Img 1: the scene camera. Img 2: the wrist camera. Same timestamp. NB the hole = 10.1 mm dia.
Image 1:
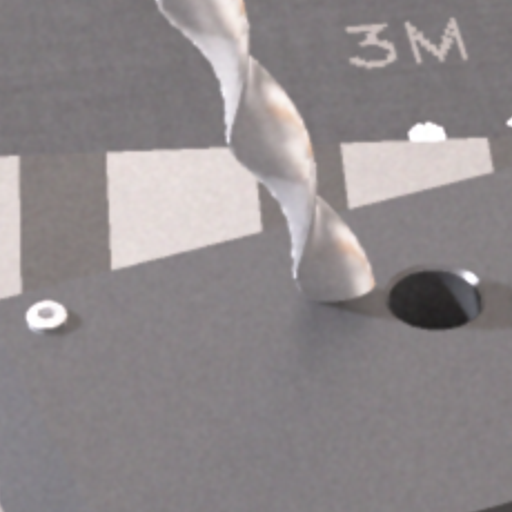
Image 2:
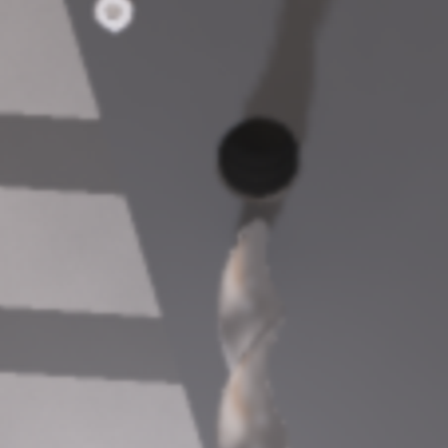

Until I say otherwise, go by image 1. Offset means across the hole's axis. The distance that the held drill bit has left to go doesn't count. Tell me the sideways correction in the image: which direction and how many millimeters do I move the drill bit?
Right, 10.3 mm

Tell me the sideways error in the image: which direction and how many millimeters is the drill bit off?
Left, 10.3 mm

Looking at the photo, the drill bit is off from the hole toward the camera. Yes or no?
Yes

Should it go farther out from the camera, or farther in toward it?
Farther out from the camera, 0.9 mm.

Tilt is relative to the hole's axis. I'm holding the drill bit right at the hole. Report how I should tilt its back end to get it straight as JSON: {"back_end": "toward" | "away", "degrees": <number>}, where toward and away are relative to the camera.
{"back_end": "away", "degrees": 5}

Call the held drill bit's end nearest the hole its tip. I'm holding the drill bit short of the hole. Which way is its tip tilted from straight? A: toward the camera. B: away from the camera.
B

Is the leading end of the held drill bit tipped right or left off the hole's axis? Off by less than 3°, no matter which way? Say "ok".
Right

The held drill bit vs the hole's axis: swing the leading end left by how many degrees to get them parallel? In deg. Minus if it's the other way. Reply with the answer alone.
20

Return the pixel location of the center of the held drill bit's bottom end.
[339, 288]

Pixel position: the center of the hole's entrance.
[434, 296]

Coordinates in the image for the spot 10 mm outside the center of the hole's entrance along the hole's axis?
[438, 225]

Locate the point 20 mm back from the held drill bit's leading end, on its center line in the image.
[276, 158]

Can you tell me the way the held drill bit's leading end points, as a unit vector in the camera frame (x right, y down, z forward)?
[0.35, 0.63, 0.70]

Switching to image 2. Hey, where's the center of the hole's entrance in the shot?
[258, 160]

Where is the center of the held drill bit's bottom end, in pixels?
[250, 243]

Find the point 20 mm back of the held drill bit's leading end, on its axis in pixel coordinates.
[251, 357]

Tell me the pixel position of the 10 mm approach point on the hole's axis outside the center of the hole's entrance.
[258, 185]

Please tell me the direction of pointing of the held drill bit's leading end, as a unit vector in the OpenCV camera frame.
[-0.01, -0.69, 0.72]

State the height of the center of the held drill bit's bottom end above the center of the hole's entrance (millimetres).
1.5

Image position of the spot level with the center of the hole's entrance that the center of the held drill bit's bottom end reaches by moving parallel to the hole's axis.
[250, 239]

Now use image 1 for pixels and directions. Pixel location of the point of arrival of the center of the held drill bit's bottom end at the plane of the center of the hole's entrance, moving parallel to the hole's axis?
[339, 299]

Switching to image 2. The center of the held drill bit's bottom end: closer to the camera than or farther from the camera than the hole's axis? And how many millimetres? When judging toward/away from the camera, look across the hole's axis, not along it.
10.3 mm farther

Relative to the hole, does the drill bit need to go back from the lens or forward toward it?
Forward toward the lens, 10.3 mm.
